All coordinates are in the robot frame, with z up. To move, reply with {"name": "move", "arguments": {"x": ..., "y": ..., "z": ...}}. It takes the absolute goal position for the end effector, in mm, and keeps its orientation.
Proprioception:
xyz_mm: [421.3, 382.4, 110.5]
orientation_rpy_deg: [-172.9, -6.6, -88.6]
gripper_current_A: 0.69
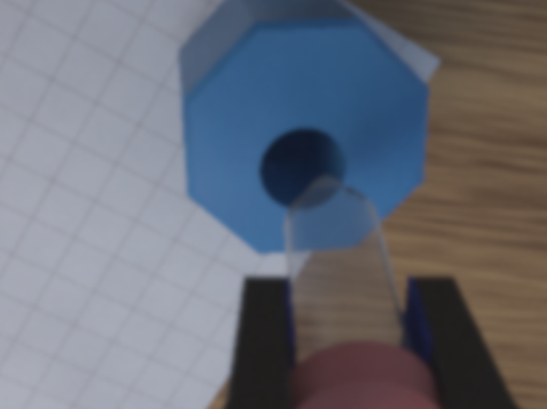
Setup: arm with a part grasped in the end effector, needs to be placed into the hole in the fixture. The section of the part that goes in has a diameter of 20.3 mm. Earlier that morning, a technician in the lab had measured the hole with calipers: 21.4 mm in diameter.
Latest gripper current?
0.69 A
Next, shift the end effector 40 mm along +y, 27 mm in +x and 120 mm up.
{"name": "move", "arguments": {"x": 448.3, "y": 422.4, "z": 230.5}}
